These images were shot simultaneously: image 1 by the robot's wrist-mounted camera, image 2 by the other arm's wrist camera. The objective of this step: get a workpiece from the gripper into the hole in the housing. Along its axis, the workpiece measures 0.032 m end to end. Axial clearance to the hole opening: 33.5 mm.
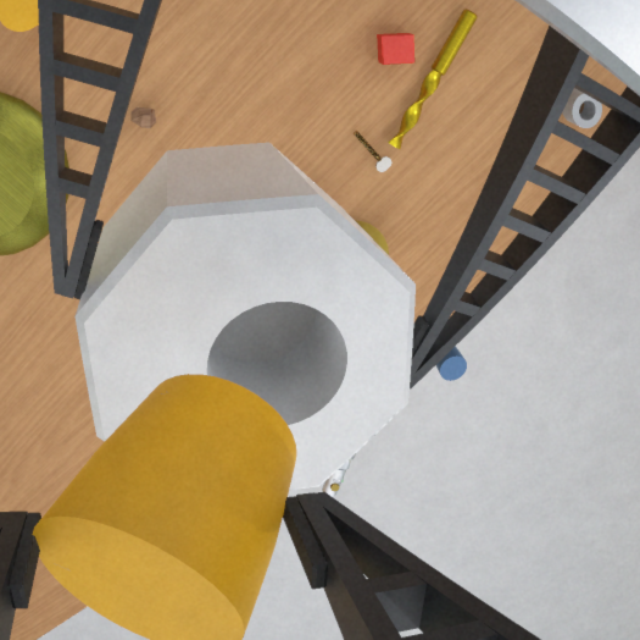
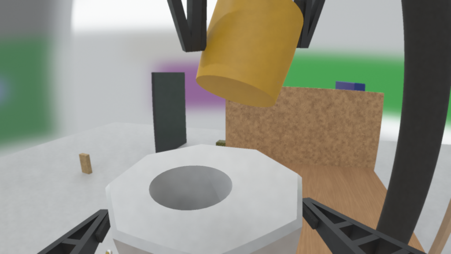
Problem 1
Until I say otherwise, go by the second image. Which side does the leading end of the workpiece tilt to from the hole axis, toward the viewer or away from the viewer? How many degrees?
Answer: toward, 23°

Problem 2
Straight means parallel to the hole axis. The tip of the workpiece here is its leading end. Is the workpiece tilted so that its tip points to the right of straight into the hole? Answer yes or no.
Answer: no

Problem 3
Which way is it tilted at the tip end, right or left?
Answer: left
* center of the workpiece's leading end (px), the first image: (220, 435)
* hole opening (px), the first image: (278, 367)
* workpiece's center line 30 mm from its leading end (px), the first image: (138, 582)
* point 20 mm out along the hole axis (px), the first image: (294, 417)
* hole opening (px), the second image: (190, 184)
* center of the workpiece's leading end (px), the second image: (235, 92)
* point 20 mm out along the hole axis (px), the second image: (186, 133)
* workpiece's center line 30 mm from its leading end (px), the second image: (258, 17)
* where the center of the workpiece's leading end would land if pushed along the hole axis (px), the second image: (234, 183)
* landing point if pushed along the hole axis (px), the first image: (208, 345)

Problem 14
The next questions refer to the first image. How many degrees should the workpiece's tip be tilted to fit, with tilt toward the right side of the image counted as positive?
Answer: -29°

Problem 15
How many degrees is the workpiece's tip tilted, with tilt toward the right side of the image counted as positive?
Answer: 29°
